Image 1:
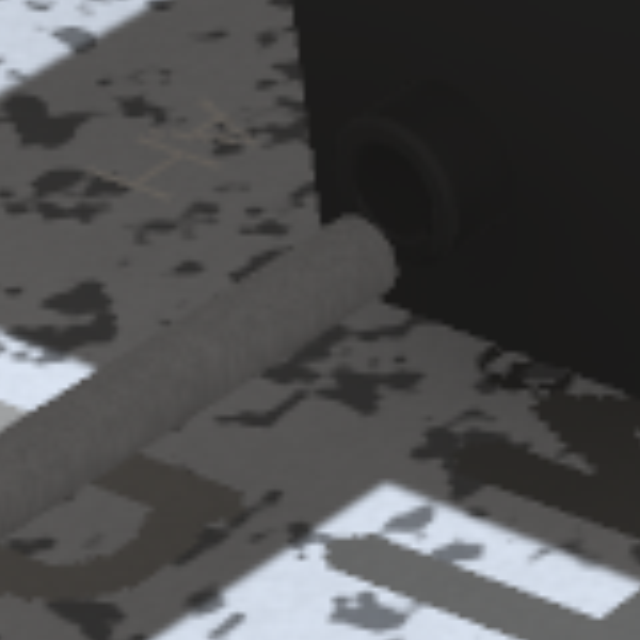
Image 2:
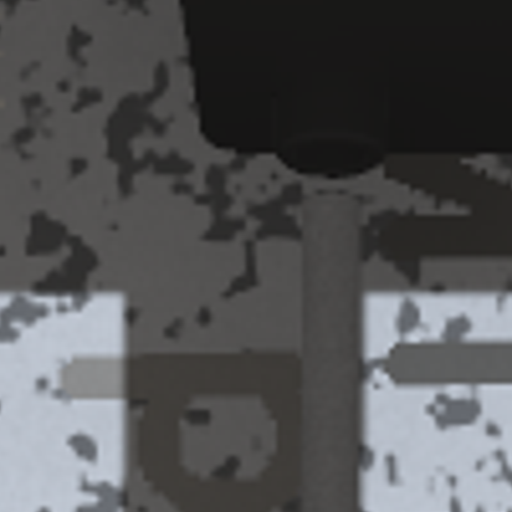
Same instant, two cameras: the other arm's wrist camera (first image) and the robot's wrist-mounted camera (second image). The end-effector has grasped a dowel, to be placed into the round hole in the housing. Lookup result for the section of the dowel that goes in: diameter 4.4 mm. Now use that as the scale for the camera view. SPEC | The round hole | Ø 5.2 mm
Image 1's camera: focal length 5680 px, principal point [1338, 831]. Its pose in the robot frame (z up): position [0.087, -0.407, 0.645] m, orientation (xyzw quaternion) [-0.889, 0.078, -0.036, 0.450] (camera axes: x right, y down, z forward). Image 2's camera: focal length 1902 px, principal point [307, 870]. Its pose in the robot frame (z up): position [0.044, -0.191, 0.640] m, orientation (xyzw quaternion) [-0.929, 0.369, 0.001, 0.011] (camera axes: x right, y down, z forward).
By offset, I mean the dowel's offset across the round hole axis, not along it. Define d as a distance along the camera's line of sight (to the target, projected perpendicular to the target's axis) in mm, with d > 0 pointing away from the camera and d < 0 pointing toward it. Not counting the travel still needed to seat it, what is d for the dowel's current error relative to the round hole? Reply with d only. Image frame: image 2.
2

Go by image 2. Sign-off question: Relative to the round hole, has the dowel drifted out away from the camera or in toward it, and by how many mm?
Out away from the camera, 2 mm

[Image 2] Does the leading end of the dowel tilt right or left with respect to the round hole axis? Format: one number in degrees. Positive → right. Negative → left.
0.0
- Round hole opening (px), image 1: [390, 193]
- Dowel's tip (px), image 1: [370, 250]
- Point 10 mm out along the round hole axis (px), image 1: [255, 278]
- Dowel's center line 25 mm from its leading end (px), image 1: [19, 473]
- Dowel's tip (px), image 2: [331, 197]
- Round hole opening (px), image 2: [331, 158]
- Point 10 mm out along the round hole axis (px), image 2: [330, 293]
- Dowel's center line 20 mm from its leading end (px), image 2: [329, 462]
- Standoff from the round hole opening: 2 mm
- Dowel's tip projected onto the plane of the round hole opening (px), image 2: [331, 171]
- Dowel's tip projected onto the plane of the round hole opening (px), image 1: [396, 234]
